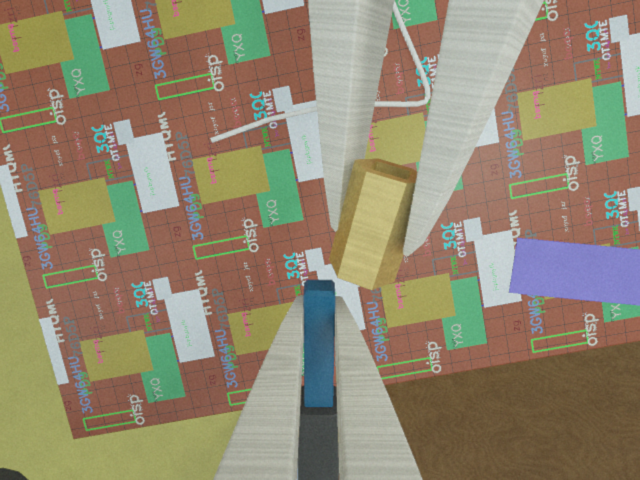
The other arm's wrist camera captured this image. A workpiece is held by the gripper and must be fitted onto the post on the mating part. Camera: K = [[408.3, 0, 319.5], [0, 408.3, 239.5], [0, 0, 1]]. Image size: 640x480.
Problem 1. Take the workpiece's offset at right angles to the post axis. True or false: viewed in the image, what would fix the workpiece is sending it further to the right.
False
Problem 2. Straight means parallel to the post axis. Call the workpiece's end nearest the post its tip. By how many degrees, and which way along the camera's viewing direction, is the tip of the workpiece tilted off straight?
3° away from the camera
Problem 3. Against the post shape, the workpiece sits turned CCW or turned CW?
CW
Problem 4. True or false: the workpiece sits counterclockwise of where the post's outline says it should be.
False.
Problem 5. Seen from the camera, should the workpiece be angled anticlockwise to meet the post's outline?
Yes
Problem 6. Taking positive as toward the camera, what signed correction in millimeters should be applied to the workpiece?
-3.0 mm
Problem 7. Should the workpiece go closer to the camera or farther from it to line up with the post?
Farther
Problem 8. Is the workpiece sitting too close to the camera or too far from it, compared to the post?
Too close
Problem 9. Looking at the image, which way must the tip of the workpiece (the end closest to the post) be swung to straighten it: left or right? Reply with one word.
right
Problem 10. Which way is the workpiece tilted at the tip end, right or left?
Left
